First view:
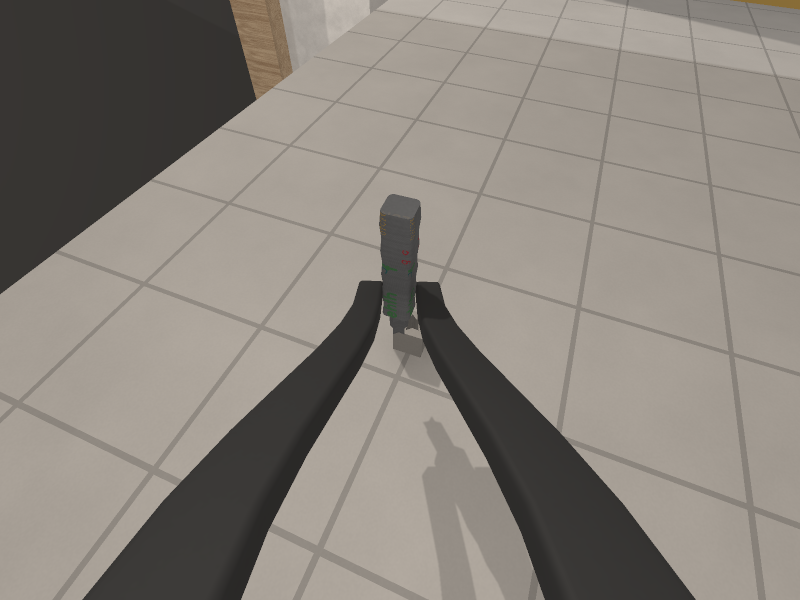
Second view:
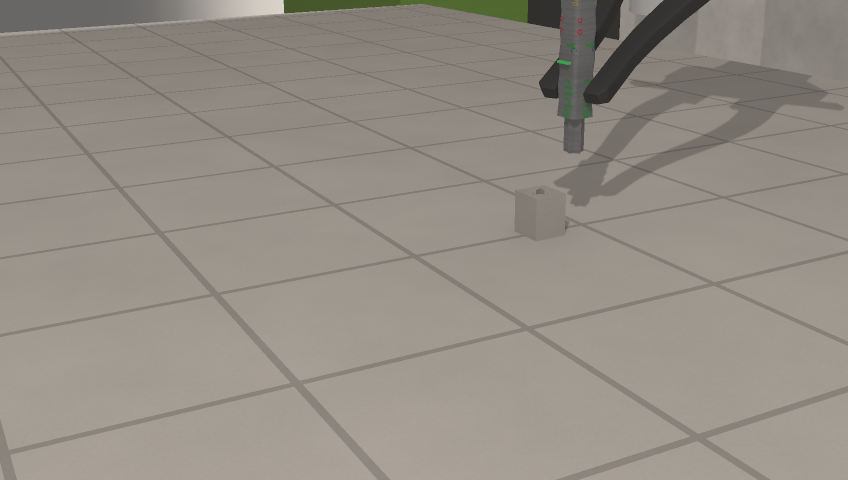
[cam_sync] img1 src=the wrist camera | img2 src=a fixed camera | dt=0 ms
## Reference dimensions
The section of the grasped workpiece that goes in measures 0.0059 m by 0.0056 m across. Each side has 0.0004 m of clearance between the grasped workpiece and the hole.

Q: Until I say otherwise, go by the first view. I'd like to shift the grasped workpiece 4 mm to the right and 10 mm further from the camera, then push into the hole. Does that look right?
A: Yes. It's already straight, so go ahead.
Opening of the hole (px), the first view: (412, 323)
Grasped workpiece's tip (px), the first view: (398, 328)
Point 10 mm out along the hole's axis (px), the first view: (413, 306)
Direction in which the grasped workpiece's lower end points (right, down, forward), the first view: [-0.02, 0.61, 0.79]
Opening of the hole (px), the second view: (540, 191)
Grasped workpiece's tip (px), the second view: (573, 151)
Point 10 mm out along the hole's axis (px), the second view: (541, 158)
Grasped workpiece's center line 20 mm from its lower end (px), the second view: (575, 83)
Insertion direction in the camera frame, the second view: [0.01, 0.95, 0.32]
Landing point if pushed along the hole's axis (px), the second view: (572, 187)
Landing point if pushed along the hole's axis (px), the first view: (398, 345)
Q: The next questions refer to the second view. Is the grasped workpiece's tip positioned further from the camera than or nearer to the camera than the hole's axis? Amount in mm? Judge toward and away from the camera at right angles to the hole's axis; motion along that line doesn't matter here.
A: 5 mm further
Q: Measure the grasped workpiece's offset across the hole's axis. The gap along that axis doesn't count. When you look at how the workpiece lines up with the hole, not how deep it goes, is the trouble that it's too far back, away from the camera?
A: Yes
